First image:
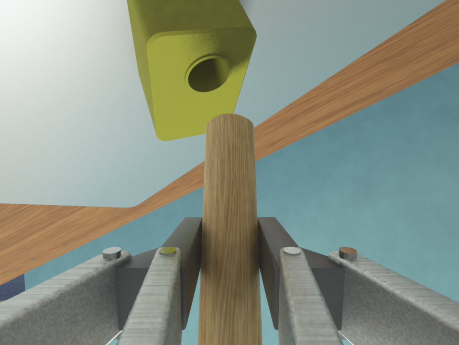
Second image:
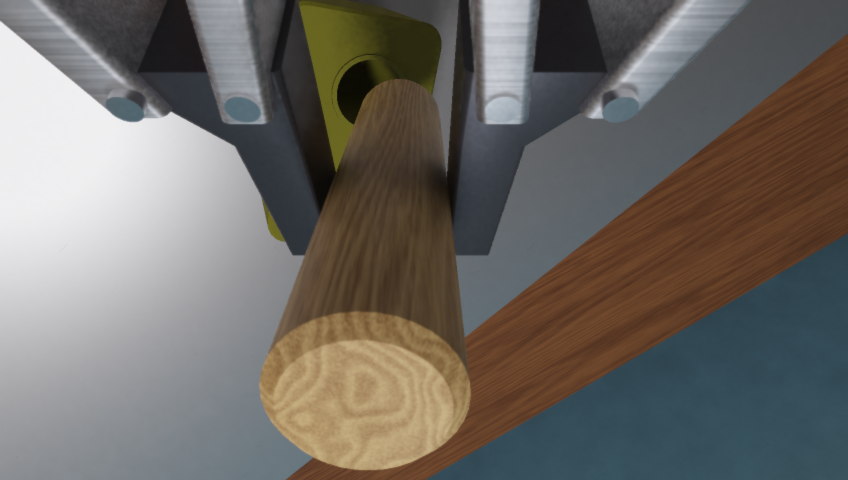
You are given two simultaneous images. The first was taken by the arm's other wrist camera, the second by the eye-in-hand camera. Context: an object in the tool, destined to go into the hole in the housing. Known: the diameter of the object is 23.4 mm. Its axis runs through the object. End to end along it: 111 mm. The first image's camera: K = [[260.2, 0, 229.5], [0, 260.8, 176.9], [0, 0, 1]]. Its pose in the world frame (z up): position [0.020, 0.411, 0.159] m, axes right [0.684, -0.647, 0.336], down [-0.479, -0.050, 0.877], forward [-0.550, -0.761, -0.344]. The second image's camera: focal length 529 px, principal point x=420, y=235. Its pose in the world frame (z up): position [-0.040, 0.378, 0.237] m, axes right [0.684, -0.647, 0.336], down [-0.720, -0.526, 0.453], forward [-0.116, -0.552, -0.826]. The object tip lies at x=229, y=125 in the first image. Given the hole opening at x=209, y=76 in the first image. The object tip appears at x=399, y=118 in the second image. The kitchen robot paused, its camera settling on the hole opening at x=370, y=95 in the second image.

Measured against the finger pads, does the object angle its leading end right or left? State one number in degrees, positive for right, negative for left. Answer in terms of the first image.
0

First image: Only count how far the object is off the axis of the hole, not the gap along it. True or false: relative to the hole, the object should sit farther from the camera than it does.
True

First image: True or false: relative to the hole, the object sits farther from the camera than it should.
False

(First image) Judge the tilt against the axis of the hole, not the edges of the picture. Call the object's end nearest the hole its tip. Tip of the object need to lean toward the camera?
Yes

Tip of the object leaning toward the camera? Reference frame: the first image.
No

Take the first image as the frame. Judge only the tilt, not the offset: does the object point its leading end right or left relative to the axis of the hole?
Right

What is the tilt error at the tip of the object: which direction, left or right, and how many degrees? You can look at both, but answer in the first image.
Right, 19°
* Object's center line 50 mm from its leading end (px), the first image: x=229, y=226
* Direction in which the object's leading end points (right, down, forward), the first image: [0.00, -0.93, 0.37]
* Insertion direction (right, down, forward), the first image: [-0.34, -0.88, 0.34]
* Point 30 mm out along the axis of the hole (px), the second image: x=396, y=118
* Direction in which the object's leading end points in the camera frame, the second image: [0.00, -0.48, 0.88]
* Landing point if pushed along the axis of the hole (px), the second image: x=370, y=92
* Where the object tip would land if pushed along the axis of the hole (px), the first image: x=209, y=74

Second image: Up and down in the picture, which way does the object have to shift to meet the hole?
Down

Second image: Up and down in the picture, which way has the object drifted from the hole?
Up

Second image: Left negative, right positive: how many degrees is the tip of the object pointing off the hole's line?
20°

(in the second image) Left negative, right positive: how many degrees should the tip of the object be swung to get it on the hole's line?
-20°
